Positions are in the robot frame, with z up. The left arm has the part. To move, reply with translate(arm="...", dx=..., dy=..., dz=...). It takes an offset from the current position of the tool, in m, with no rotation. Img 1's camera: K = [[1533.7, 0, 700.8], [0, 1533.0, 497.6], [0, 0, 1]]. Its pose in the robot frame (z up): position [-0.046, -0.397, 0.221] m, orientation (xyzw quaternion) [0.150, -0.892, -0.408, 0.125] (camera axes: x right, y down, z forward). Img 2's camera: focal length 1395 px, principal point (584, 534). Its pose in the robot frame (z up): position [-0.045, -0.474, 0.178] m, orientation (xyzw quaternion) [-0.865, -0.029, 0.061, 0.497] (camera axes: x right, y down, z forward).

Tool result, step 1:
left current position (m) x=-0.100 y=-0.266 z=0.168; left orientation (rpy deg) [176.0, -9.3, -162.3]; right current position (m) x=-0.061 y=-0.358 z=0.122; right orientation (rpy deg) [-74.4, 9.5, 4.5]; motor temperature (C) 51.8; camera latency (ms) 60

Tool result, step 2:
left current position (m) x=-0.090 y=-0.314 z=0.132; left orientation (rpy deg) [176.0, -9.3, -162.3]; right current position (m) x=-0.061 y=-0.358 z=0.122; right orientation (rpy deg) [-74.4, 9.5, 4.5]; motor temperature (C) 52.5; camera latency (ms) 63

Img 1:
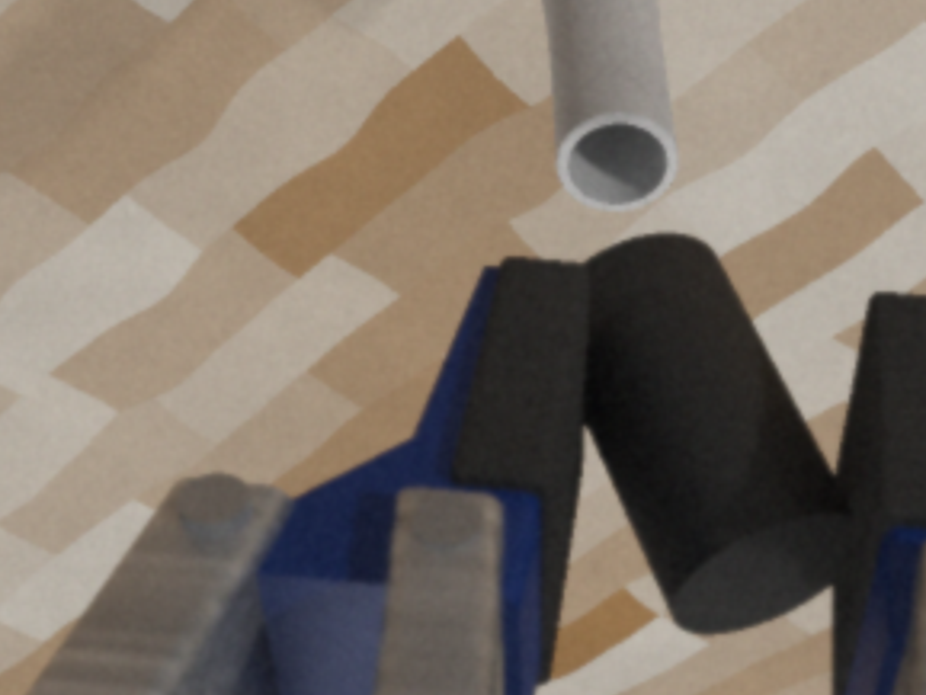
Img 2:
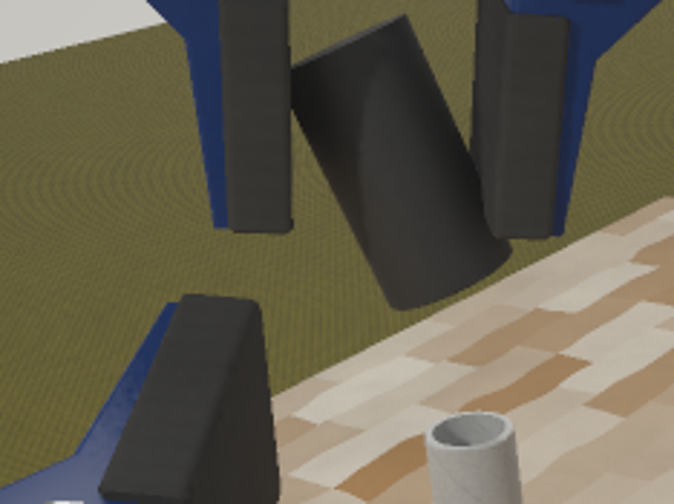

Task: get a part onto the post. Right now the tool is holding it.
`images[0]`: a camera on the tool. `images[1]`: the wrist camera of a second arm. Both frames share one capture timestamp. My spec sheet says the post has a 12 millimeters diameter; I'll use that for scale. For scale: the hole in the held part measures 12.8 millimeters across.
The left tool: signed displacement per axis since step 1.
x=0.010 y=-0.048 z=-0.036
